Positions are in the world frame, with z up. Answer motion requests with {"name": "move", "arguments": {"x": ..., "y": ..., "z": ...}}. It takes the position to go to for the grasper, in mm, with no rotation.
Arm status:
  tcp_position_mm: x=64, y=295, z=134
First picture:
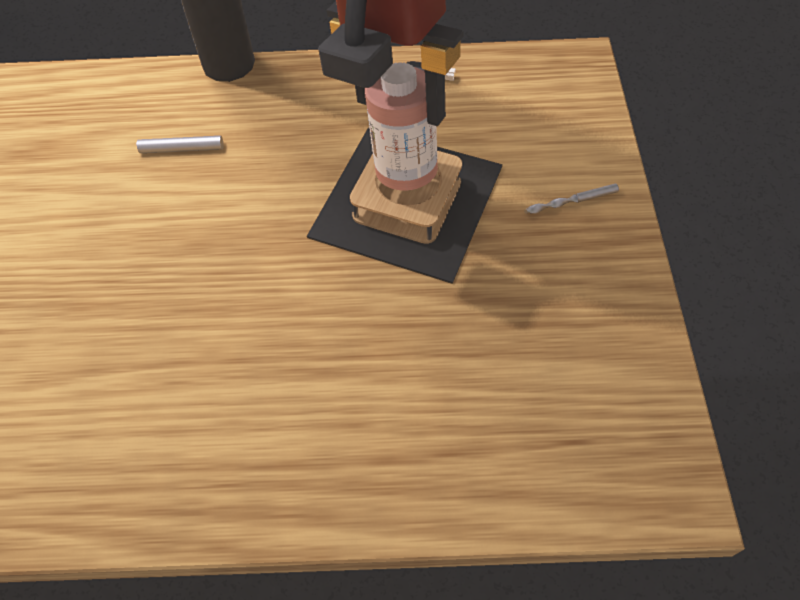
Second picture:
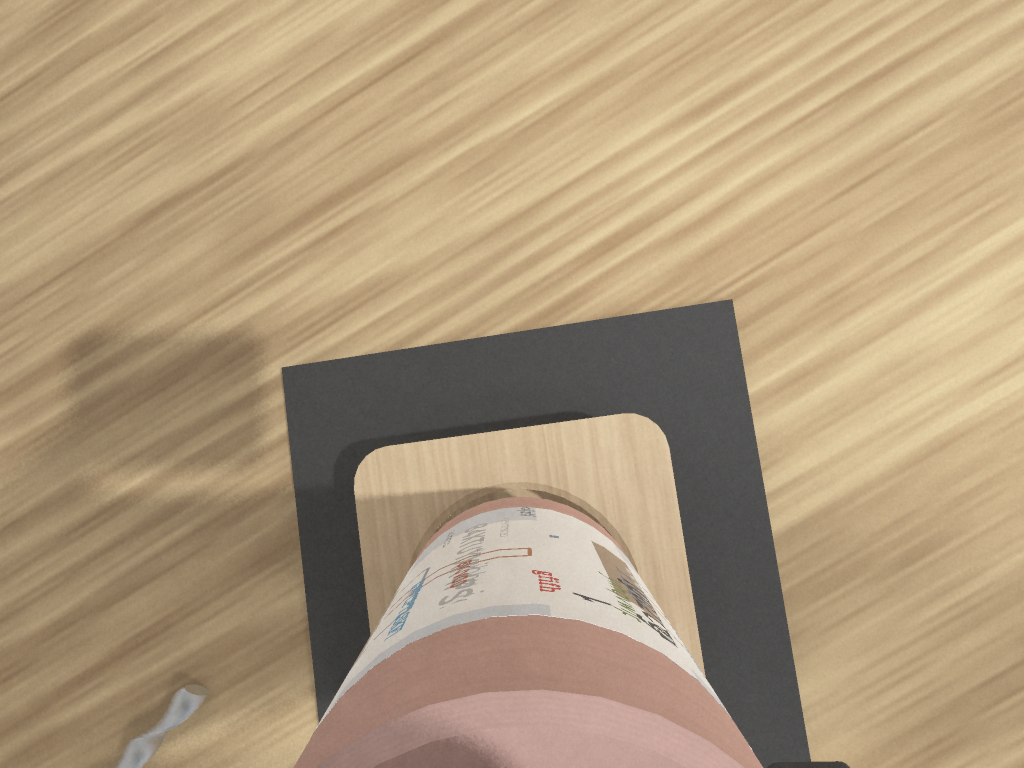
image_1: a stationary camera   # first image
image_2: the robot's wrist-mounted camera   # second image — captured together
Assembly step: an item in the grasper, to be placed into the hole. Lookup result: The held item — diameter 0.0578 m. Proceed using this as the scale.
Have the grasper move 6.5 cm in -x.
{"name": "move", "arguments": {"x": -1, "y": 295, "z": 134}}
